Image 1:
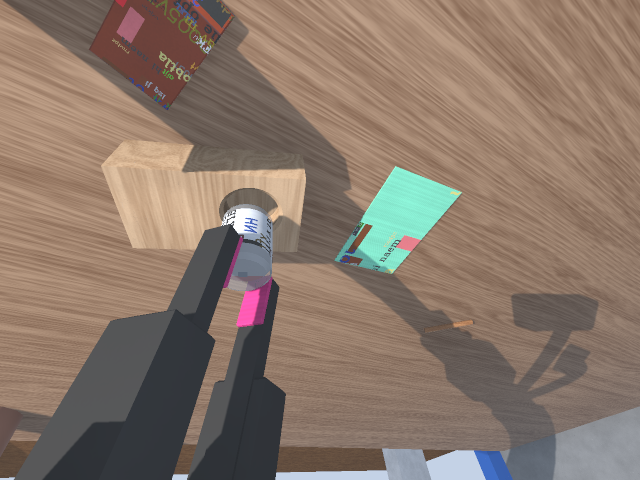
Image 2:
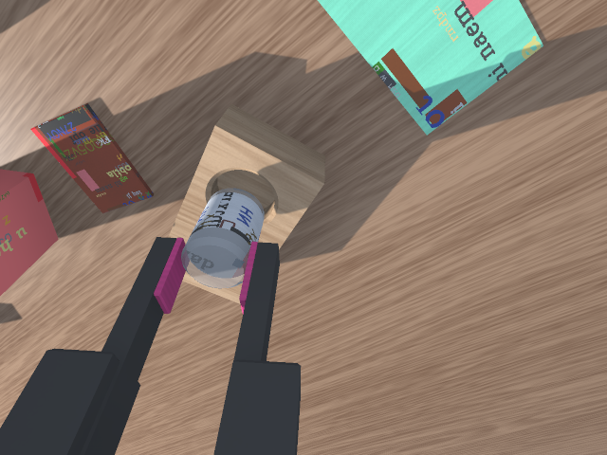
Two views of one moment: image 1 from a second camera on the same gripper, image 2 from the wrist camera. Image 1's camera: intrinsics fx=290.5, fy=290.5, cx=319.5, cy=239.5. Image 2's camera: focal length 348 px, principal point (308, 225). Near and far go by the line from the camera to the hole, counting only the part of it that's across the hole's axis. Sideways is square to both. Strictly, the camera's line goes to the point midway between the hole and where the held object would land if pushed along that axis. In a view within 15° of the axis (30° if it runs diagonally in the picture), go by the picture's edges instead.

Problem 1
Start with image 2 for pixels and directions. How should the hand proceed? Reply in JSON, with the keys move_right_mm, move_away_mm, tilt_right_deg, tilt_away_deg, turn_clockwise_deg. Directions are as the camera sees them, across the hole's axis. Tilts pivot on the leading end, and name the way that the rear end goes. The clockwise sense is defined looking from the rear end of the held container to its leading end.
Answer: {"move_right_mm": 0.5, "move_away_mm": -1.1, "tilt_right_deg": 0, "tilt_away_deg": 0, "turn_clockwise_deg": 0}
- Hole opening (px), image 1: (251, 214)
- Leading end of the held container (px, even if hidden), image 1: (248, 221)
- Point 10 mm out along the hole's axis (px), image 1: (250, 226)
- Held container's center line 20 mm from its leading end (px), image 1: (245, 248)
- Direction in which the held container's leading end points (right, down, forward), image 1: [-0.11, -0.67, 0.73]
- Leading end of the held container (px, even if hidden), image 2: (237, 210)
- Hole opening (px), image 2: (242, 200)
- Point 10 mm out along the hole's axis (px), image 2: (237, 213)
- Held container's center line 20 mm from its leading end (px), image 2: (225, 238)
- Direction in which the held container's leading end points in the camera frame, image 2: [0.05, -0.59, 0.81]
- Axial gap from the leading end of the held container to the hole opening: 7 mm
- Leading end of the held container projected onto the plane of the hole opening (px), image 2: (240, 202)
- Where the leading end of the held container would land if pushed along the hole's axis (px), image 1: (249, 213)
